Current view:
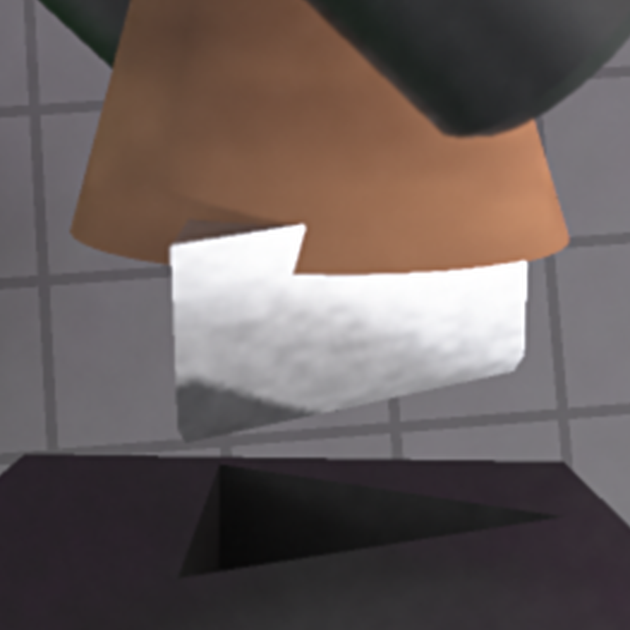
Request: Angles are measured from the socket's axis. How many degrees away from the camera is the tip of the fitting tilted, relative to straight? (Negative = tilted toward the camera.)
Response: 17°

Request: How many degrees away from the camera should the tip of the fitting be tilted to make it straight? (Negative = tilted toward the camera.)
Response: -17°

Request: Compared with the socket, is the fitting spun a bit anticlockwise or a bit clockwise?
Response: clockwise

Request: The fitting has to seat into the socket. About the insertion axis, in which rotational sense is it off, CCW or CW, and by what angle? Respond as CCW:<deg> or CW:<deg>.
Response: CW:5
